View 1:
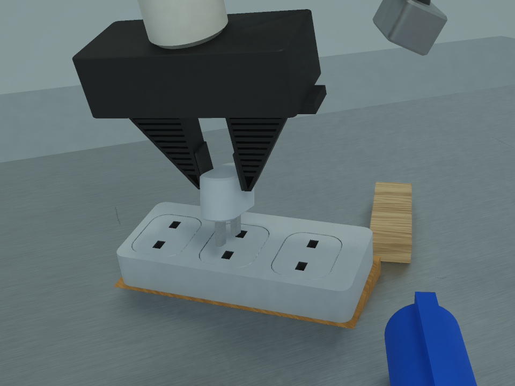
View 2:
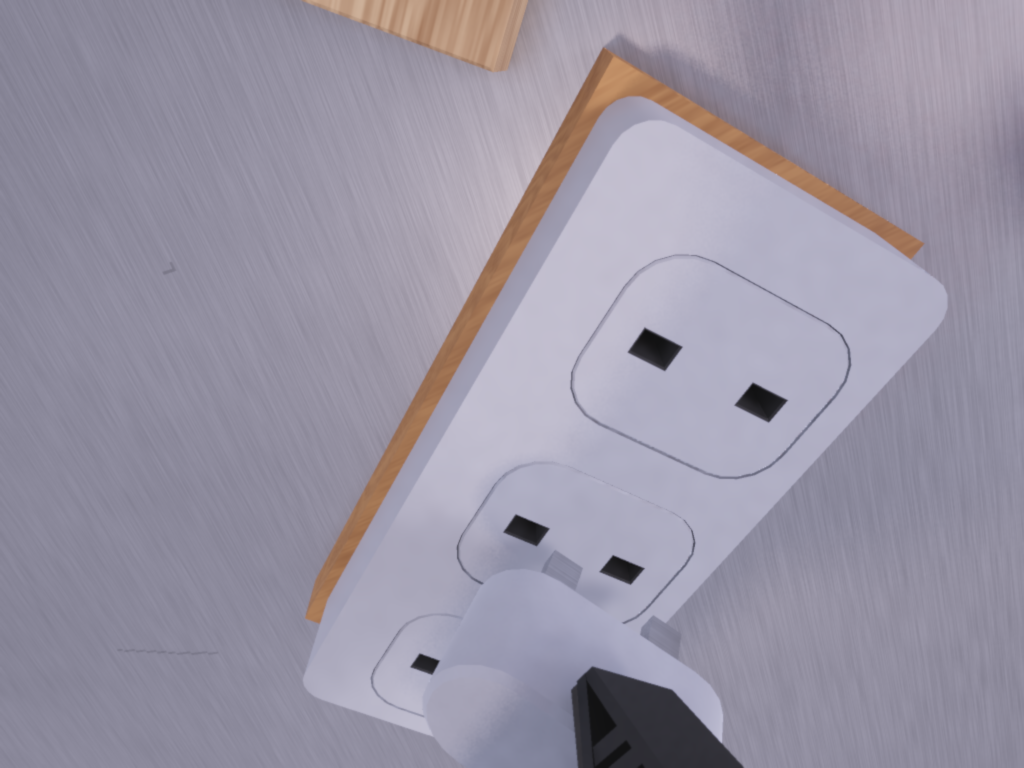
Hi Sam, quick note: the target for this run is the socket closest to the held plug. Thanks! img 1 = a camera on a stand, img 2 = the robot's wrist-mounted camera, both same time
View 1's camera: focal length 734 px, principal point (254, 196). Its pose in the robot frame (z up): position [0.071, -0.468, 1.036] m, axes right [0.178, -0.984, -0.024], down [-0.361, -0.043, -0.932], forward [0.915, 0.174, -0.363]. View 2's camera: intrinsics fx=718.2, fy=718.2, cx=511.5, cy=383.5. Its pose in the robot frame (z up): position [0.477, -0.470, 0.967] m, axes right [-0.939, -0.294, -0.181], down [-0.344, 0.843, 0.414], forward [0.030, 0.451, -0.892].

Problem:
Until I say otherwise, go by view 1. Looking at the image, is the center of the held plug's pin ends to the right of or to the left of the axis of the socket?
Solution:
Left

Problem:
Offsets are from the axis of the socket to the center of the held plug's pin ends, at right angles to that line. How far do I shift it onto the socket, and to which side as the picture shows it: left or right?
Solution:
3.2 mm to the right

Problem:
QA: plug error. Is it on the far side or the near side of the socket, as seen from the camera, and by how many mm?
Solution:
Near side, 6.9 mm

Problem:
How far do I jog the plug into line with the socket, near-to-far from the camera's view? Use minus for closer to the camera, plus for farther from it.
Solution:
+6.9 mm

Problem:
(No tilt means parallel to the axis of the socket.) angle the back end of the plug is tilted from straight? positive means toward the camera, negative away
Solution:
-17°

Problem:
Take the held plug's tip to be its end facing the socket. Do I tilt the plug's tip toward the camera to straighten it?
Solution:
No.

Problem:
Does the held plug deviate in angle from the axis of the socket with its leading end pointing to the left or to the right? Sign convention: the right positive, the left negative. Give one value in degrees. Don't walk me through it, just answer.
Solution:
-7
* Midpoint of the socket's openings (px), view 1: (234, 244)
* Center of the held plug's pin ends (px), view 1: (228, 239)
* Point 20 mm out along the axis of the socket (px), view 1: (230, 216)
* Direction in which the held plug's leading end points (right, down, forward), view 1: [0.00, 0.97, 0.25]
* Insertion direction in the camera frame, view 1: [0.09, 0.85, 0.52]
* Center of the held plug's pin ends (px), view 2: (612, 596)
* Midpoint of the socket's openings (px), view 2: (575, 550)
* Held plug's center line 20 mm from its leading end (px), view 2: (592, 671)
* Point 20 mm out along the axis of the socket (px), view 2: (582, 630)
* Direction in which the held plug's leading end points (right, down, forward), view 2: [0.30, -0.37, 0.88]
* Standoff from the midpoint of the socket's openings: 8.7 mm
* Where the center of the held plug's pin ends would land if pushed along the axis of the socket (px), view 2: (608, 563)
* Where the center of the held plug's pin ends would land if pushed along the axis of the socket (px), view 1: (230, 251)

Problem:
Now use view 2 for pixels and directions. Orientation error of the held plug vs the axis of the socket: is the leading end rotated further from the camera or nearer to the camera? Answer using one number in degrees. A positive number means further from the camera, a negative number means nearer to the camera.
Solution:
10

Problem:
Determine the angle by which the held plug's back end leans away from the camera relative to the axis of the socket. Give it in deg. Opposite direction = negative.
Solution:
-10

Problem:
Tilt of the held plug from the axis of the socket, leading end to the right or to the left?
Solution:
Right
